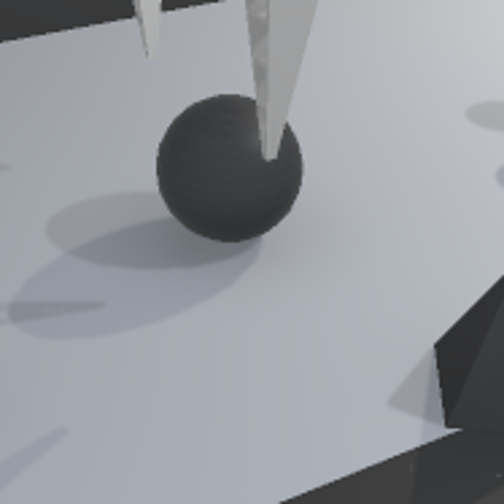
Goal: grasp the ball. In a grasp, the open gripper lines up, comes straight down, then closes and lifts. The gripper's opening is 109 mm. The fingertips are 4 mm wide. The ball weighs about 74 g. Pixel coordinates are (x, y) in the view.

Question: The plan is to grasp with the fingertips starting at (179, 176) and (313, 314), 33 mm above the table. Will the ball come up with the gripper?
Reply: No.
